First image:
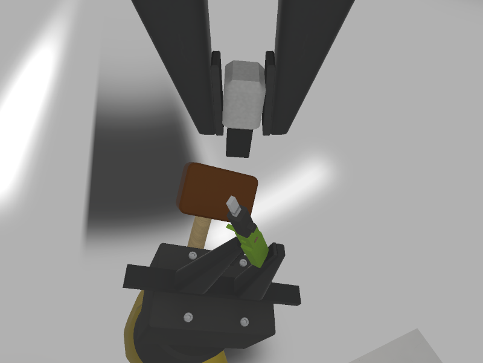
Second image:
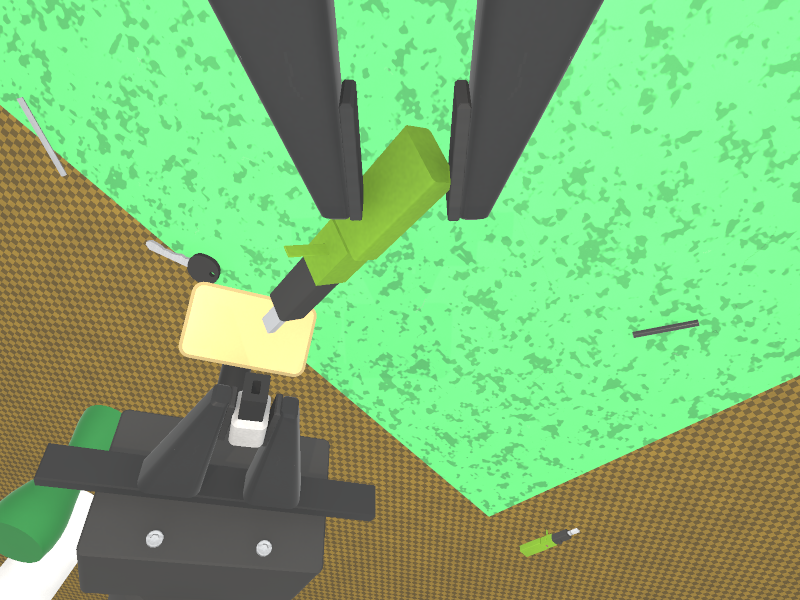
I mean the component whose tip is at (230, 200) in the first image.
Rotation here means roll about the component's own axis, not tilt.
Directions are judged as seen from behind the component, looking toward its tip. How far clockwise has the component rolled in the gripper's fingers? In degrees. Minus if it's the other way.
-31
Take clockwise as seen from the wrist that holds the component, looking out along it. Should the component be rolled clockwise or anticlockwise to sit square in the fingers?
Clockwise
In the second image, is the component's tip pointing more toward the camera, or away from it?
Away
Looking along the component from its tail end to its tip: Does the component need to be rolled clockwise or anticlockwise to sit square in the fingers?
Clockwise
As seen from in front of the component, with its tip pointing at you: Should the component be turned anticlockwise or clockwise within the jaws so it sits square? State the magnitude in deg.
31° anticlockwise
